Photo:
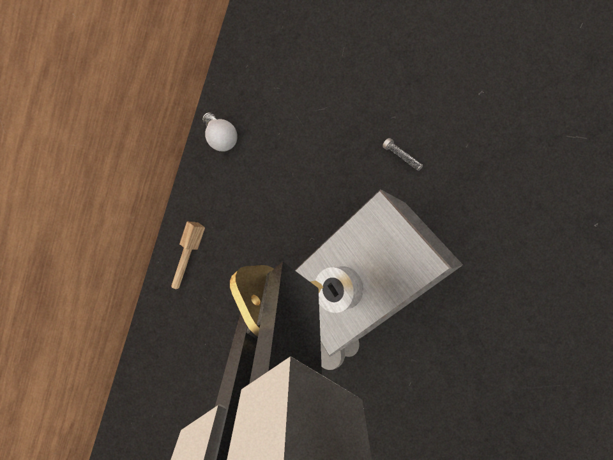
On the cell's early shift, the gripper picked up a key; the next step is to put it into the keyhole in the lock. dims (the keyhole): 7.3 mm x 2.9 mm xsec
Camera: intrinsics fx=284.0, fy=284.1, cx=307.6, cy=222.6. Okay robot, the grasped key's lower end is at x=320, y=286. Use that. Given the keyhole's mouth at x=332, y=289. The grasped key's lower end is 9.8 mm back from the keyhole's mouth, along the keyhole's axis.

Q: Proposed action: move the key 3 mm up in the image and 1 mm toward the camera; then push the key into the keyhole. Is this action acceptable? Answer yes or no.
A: No. That move goes the wrong way. Swing the key's tail end 2° away from the camera, pivoting on its tip. Twist it 3° counterclockwise, as seen from its tail end. Shift the key 3 mm down in the image and 1 mm toward the camera. Then push it straight in.
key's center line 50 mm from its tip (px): x=251, y=302
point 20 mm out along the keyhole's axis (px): x=312, y=294
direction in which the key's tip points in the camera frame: [0.51, 0.08, 0.85]
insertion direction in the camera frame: [0.55, 0.09, 0.83]
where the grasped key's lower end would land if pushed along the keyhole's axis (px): x=330, y=285
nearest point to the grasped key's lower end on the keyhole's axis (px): x=323, y=292
